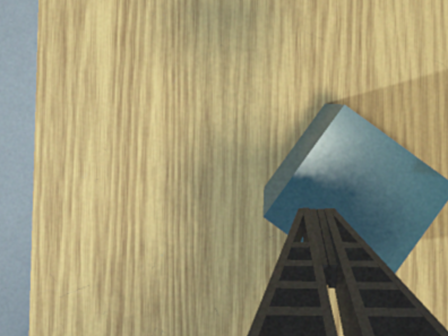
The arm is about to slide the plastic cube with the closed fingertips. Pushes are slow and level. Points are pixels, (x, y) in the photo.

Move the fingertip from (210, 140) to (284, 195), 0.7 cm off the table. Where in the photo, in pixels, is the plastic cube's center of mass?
(346, 187)

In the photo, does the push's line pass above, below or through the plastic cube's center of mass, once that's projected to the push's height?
Below it

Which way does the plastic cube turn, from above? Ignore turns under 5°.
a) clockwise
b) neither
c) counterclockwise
c
